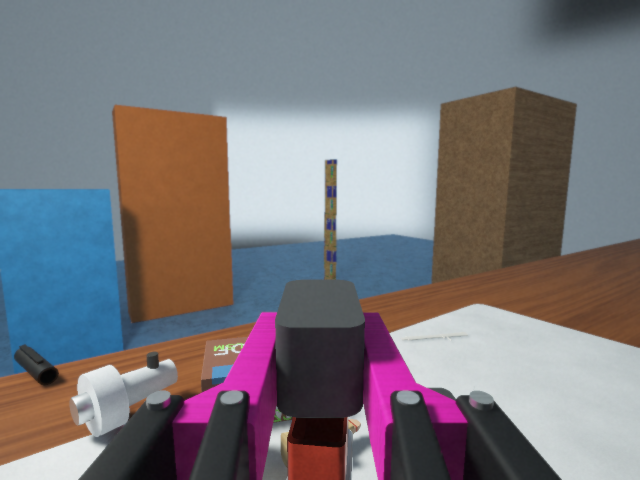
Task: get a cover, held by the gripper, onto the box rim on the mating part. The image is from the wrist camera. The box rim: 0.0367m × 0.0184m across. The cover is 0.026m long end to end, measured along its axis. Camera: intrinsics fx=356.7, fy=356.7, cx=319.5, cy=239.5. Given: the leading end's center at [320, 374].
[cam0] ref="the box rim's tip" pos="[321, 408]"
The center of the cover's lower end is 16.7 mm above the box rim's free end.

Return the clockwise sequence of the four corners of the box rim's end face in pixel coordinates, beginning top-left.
[304, 379], [349, 382], [345, 448], [285, 443]

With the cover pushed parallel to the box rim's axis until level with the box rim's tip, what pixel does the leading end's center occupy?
[319, 420]

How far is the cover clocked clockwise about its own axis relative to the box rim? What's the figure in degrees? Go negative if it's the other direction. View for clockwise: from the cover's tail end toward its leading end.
-7

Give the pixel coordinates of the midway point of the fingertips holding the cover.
[320, 339]

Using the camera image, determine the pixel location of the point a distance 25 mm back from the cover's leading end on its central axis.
[320, 302]

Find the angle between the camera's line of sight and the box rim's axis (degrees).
56°

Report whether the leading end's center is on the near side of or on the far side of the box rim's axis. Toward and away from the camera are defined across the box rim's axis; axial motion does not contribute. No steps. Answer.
near side

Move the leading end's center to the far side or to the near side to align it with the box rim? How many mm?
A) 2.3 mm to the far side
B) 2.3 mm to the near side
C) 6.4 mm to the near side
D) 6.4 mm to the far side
D

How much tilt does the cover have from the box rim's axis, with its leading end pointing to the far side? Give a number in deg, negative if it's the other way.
2

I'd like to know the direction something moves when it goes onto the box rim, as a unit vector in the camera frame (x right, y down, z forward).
[0.00, 0.99, 0.15]

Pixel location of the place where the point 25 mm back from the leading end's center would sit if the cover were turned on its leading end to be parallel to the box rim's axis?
[320, 301]

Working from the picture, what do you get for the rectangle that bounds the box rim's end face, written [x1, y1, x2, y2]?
[285, 379, 349, 448]

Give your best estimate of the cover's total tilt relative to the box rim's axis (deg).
2°
